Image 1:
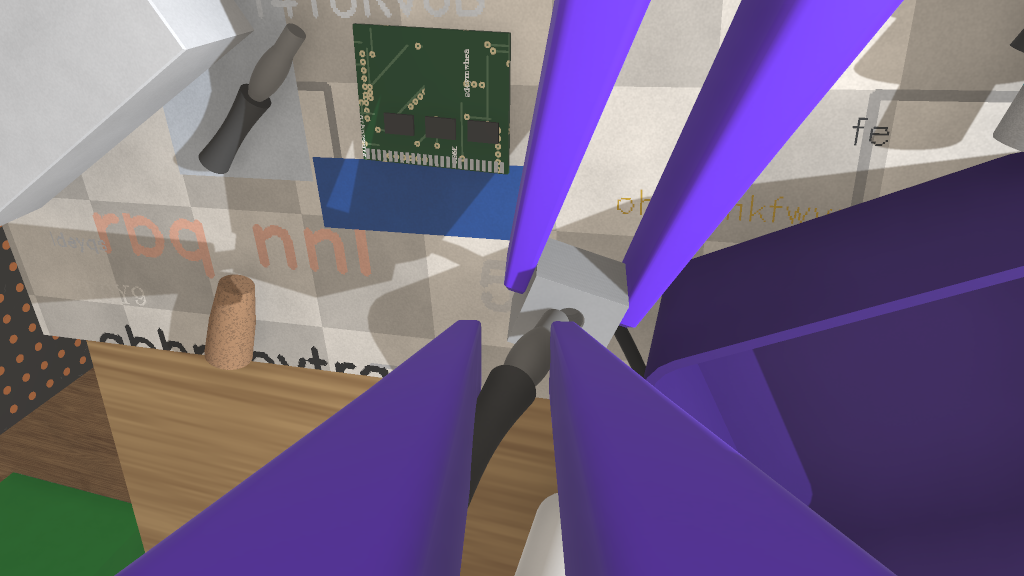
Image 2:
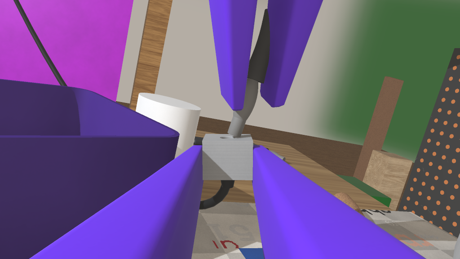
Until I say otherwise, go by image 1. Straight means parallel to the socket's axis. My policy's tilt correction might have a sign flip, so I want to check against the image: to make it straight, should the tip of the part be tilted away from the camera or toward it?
The tip should be tilted toward the camera.
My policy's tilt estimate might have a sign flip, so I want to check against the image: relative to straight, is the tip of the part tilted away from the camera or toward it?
The tip is tilted away from the camera.
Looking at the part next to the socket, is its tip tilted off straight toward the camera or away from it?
Its tip is tilted off away from the camera.
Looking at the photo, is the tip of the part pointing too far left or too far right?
It's pointing too far right.
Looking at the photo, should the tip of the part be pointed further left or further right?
It should be pointed further left.
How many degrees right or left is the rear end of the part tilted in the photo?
18° left.
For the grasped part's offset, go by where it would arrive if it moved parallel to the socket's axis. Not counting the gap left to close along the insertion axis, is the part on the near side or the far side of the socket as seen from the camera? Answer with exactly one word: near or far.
near
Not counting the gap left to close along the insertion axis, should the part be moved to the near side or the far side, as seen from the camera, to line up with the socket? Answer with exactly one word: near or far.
far
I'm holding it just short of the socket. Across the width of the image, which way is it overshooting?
To the left.
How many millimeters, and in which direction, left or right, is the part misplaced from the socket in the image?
3 mm, left
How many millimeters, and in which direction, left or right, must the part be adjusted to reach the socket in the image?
3 mm, right
